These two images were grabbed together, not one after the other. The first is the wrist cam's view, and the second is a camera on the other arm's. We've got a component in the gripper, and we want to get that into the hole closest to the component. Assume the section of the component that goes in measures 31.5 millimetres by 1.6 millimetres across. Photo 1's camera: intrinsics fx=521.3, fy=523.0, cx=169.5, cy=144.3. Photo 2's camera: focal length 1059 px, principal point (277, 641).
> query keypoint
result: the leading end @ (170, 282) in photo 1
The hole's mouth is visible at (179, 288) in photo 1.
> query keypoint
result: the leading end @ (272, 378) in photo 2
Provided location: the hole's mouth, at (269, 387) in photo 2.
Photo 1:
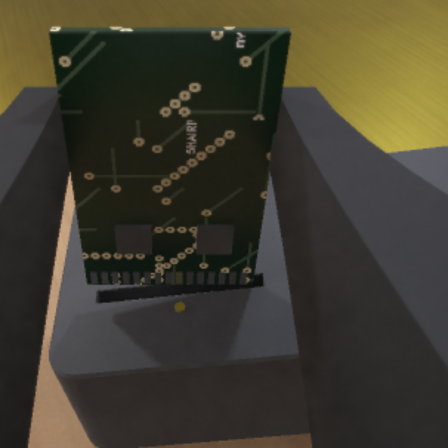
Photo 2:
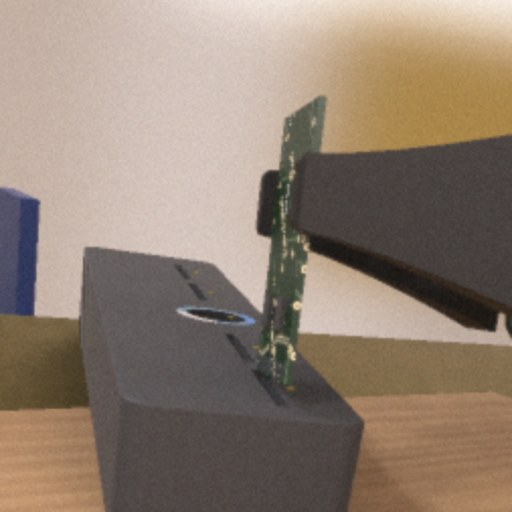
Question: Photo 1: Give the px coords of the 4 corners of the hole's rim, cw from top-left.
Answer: (97, 291), (262, 273), (264, 285), (96, 303)
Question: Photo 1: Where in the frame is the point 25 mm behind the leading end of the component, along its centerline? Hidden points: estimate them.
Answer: (170, 184)
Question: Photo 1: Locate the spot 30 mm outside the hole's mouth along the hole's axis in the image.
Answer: (155, 172)
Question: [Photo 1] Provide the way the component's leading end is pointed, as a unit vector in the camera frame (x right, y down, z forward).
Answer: [0.00, 0.79, 0.61]
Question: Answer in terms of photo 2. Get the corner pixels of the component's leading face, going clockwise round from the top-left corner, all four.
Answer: (256, 370), (263, 371), (291, 386), (283, 385)
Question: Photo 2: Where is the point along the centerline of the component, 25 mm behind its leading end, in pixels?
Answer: (287, 253)
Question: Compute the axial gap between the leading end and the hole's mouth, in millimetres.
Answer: 2.3
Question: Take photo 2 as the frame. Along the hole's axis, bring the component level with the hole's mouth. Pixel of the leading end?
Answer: (271, 388)
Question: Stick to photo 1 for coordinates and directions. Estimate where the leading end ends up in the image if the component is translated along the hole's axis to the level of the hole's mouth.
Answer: (171, 289)
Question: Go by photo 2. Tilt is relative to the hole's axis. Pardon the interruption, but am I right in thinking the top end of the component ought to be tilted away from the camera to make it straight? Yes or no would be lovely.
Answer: No
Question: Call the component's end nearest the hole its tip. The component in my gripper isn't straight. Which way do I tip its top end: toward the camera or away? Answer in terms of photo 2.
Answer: Toward the camera.
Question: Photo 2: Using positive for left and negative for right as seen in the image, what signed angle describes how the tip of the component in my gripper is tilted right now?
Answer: -2°
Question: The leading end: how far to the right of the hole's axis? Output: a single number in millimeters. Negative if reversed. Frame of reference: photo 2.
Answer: 0.4
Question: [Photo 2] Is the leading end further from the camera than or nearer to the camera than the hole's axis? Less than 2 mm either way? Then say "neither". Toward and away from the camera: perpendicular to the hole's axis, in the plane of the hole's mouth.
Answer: neither
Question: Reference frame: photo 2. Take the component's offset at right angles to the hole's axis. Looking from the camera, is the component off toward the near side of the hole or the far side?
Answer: Near side
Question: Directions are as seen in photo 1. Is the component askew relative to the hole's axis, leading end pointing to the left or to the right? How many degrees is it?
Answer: 8° left
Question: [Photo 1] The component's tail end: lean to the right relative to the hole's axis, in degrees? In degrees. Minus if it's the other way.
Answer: 8
